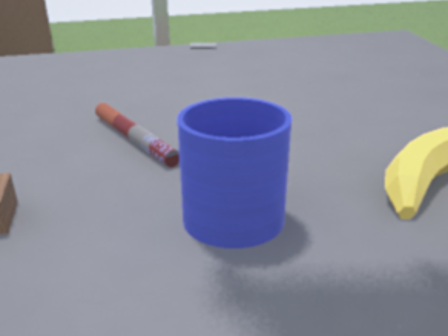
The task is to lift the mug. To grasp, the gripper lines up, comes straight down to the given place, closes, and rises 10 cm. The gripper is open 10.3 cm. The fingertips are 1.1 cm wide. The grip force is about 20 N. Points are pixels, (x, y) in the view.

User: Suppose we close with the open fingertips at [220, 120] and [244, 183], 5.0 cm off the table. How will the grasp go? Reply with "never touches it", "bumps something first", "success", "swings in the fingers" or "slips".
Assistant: success
